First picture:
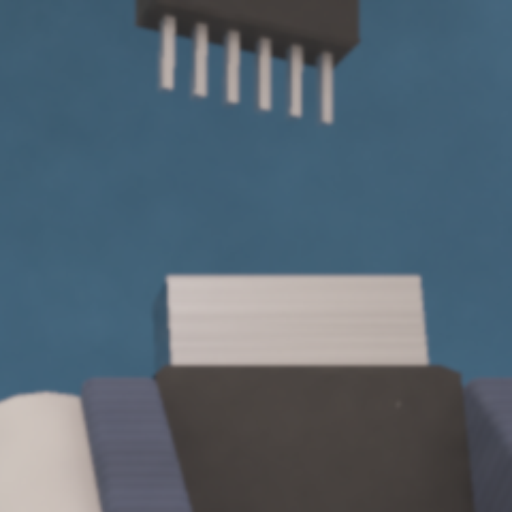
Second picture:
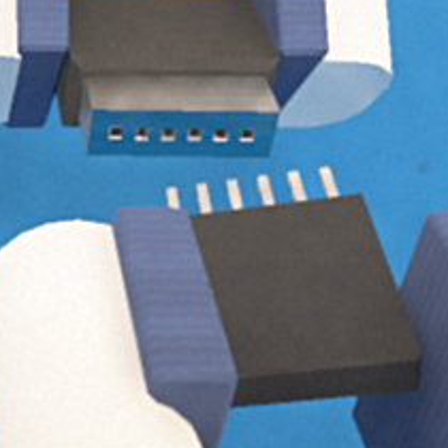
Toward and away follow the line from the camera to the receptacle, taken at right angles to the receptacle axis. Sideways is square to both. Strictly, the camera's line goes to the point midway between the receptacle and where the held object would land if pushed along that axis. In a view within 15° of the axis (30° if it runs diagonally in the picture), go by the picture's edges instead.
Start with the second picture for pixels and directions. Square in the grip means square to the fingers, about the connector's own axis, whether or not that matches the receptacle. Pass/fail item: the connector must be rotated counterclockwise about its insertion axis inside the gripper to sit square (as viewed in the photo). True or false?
False

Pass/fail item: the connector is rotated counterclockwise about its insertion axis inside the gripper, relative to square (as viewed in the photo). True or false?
True

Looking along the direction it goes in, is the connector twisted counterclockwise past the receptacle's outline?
Yes.

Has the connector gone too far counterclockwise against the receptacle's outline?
Yes

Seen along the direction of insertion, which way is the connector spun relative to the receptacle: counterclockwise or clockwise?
It's spun counterclockwise.

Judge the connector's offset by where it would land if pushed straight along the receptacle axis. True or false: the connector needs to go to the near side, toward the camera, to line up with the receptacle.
False

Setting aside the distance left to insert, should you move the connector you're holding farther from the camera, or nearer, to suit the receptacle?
Farther

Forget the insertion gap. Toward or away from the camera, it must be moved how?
Away from the camera

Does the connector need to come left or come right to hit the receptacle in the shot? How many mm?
Left, 4 mm

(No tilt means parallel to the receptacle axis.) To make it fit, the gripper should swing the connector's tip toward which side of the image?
Left
